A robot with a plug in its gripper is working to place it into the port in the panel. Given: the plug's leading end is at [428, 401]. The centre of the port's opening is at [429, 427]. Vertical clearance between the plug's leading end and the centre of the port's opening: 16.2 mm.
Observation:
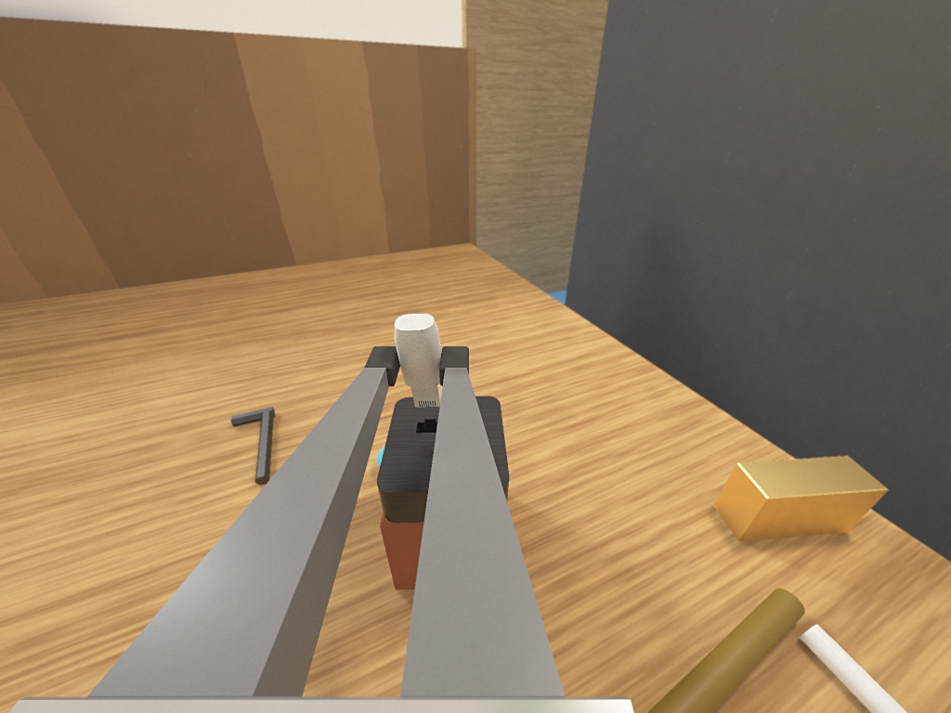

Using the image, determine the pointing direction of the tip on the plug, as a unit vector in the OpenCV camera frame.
[0.05, 0.78, 0.63]

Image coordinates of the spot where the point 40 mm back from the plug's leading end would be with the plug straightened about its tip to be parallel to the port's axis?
[421, 325]

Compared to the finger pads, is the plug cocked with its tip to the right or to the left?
Right

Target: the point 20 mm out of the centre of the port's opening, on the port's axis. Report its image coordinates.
[426, 395]

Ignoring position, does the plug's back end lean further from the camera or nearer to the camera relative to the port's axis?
Nearer

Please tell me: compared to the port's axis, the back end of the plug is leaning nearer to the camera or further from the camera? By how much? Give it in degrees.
Nearer, 5.3°

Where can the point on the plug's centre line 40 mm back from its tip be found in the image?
[415, 330]

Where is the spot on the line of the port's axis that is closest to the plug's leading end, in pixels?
[427, 401]

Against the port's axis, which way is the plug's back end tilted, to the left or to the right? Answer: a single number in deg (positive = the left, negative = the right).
+3.5

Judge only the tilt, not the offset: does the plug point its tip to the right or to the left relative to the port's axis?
Right

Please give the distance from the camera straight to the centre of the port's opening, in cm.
18.4 cm

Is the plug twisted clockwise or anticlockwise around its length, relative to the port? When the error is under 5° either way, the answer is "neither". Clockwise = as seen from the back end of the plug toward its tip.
neither

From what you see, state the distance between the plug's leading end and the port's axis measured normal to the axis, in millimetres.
0.8 mm
